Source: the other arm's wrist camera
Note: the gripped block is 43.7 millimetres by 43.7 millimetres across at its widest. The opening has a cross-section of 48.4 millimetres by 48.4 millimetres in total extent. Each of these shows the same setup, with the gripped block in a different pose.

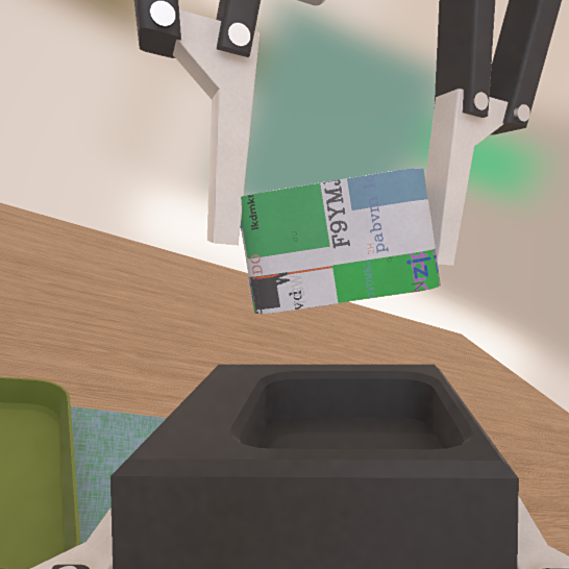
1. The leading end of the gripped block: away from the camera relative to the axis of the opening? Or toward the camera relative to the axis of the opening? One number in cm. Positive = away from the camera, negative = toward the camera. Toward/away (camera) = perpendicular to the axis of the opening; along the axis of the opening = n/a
+0.8

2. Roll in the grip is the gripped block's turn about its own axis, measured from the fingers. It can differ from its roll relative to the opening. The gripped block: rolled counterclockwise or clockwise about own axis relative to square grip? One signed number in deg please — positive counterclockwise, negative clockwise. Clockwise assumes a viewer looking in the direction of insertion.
-27.3

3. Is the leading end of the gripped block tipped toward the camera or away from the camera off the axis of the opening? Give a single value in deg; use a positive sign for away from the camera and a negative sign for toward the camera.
-0.1

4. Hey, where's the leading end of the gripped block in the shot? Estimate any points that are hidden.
(348, 290)

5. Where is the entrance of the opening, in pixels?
(349, 401)

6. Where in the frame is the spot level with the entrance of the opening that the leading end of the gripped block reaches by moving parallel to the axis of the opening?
(348, 390)

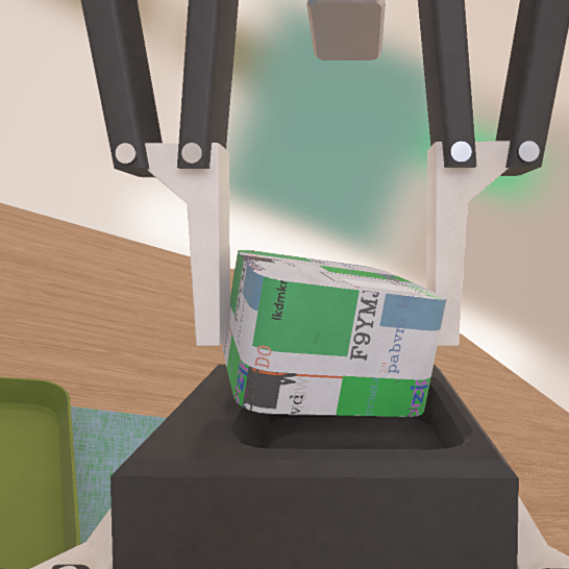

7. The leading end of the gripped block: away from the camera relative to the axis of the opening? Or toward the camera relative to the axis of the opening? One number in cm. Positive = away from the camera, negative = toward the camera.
+0.1

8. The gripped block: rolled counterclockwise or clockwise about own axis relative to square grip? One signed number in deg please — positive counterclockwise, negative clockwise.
+19.2

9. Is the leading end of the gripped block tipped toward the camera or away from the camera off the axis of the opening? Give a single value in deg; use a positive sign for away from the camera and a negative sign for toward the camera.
+3.0

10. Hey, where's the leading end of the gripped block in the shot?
(315, 374)

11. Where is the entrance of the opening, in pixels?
(349, 401)

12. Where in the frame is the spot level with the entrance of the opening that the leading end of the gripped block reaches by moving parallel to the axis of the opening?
(315, 400)

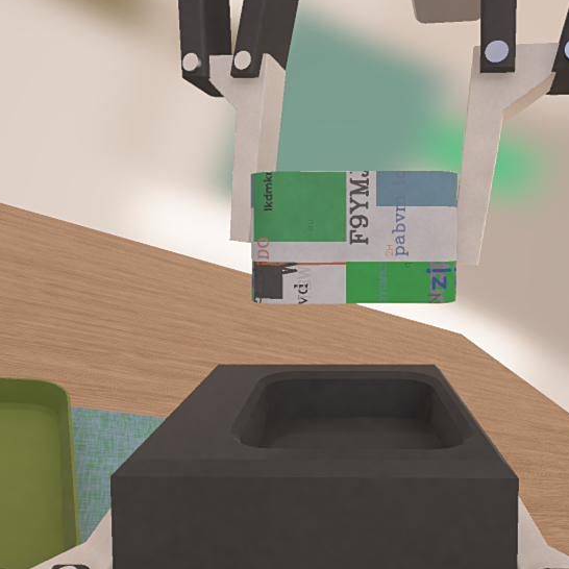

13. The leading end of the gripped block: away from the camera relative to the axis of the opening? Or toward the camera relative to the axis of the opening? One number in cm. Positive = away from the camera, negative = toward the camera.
0.0

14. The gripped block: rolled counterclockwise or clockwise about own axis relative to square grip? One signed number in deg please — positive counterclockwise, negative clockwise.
+17.3

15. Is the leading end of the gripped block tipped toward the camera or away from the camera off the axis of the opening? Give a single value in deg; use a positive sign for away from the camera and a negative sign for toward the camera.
0.0

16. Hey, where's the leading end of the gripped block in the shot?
(352, 291)

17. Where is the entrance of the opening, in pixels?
(349, 401)

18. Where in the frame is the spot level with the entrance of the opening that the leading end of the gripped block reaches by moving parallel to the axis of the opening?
(352, 401)

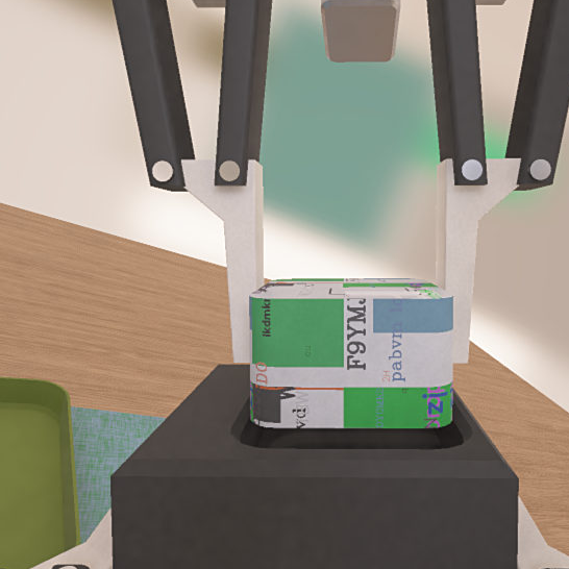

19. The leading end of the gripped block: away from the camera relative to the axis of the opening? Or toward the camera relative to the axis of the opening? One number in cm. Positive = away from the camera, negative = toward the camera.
0.0

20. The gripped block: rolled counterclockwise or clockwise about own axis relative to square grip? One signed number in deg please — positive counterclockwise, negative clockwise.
0.0

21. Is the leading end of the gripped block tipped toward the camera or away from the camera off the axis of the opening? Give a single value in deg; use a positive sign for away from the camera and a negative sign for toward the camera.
0.0

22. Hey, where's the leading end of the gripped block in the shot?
(349, 392)

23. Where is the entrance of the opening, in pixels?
(349, 401)

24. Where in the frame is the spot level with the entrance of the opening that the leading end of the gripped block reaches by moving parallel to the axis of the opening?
(349, 401)

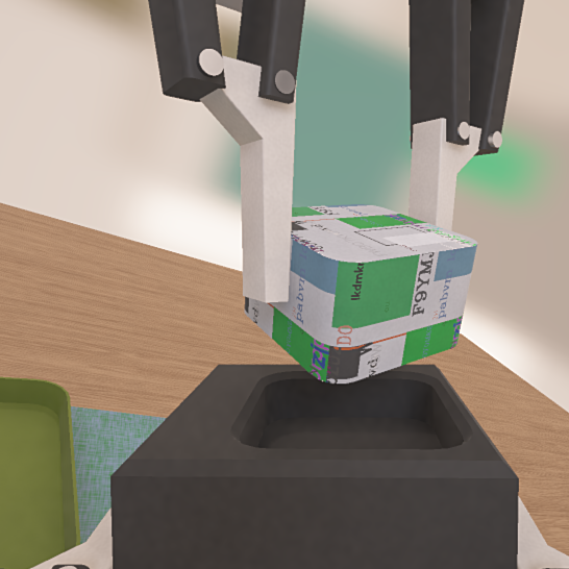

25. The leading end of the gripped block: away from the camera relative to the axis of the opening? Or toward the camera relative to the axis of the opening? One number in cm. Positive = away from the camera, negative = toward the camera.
+0.6

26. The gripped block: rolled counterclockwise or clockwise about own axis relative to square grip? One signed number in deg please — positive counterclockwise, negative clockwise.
+1.2

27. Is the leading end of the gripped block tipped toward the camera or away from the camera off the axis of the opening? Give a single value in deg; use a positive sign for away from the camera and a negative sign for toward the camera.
+15.3

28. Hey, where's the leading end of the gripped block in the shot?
(348, 324)

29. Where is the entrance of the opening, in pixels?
(349, 401)

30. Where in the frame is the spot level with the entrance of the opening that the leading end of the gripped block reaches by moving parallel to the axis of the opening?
(348, 392)

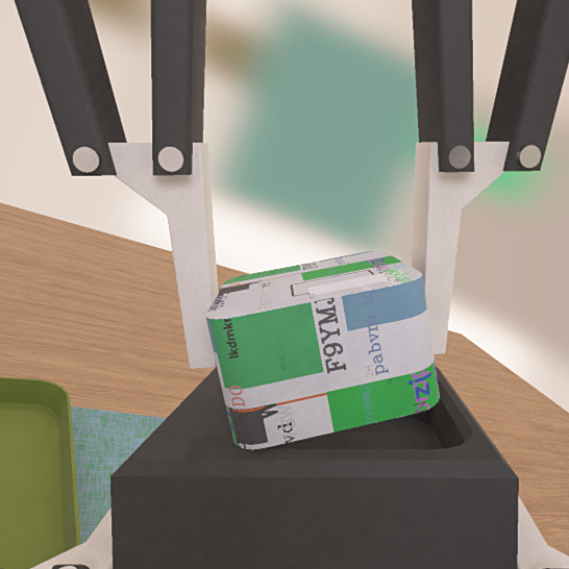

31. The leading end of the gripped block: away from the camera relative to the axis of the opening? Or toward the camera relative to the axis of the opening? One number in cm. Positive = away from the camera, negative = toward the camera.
-0.4

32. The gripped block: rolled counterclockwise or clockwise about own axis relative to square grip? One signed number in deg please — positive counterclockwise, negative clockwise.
+0.5

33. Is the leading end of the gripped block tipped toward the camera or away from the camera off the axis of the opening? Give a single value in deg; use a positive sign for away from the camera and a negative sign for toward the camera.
+7.0

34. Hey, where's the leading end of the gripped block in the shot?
(329, 384)

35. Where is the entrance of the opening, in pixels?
(349, 401)

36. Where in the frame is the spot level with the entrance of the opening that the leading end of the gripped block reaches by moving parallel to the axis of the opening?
(329, 407)

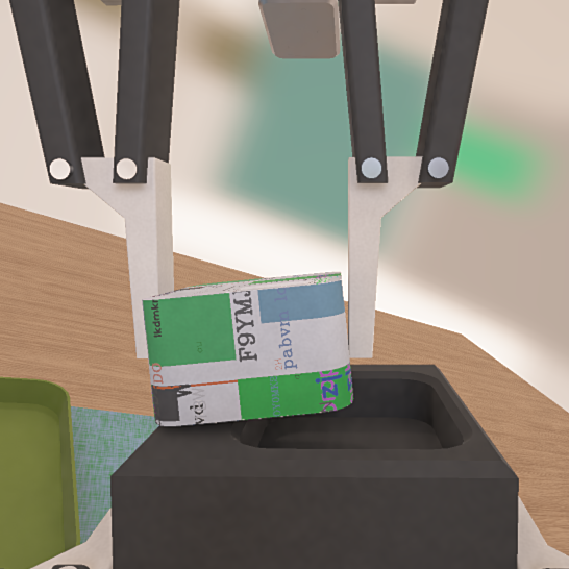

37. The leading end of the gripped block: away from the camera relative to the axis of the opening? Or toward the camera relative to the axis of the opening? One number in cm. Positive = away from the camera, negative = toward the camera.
+0.3

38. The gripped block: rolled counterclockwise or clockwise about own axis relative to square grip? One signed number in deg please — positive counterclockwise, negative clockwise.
-0.1

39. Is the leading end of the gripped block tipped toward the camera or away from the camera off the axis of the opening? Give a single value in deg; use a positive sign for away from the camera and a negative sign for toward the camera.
-1.8

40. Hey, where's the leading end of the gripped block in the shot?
(266, 387)

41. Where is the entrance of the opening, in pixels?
(349, 401)

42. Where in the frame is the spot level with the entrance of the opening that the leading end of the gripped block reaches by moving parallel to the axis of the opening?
(266, 399)

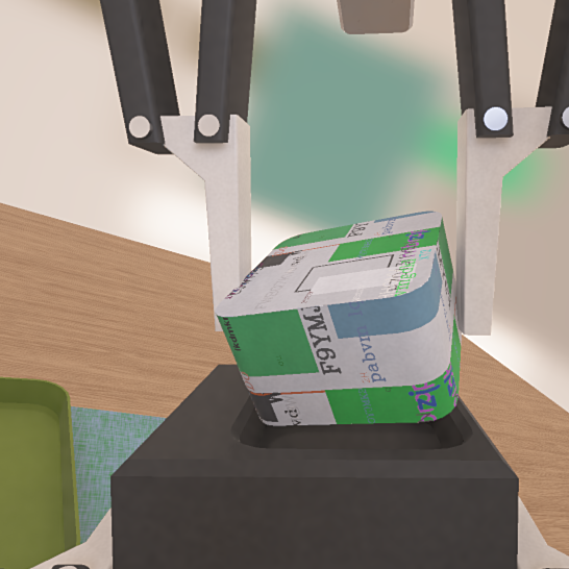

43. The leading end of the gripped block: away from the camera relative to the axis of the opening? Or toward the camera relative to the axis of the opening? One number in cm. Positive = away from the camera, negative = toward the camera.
-0.5

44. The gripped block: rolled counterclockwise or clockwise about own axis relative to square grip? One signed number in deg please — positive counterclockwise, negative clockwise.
-11.5

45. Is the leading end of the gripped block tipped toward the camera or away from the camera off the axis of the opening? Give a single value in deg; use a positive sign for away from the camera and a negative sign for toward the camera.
+18.6

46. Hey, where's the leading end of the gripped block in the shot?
(367, 358)

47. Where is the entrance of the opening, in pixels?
(349, 401)

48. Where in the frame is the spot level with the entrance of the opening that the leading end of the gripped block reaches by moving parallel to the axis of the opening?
(367, 409)
